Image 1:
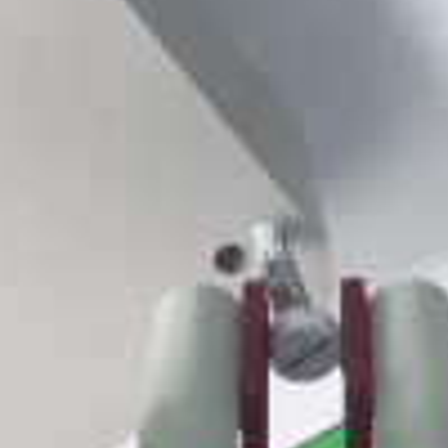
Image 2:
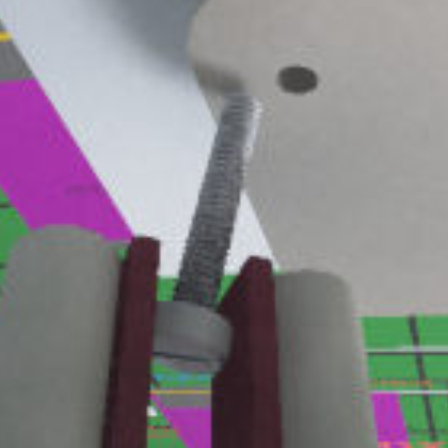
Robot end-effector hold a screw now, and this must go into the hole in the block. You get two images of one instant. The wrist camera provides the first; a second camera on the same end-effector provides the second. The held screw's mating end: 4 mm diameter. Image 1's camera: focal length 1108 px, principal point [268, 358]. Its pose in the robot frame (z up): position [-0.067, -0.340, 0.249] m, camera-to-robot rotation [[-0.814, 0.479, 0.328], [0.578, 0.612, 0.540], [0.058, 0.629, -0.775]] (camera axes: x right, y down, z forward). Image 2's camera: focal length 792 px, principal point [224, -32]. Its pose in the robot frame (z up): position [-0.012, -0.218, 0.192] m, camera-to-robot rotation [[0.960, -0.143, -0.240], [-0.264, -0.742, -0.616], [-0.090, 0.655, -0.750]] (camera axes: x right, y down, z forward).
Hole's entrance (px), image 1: [231, 259]
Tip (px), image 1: [266, 236]
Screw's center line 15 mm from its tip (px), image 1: [289, 300]
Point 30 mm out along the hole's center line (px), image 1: [241, 429]
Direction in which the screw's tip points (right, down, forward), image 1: [-0.16, -0.55, 0.82]
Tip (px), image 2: [243, 103]
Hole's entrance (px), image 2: [297, 80]
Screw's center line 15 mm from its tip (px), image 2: [209, 237]
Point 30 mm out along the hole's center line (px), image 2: [288, 391]
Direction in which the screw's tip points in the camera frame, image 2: [0.22, -0.68, 0.70]
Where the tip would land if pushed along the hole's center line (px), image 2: [244, 92]
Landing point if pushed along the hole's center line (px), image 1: [266, 229]

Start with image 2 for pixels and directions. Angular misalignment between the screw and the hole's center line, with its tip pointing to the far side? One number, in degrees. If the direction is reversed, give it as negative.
-3.2

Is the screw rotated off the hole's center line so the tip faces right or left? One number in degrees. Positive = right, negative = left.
7.4

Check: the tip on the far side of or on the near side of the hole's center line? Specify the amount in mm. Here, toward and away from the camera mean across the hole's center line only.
Far side, 2.5 mm
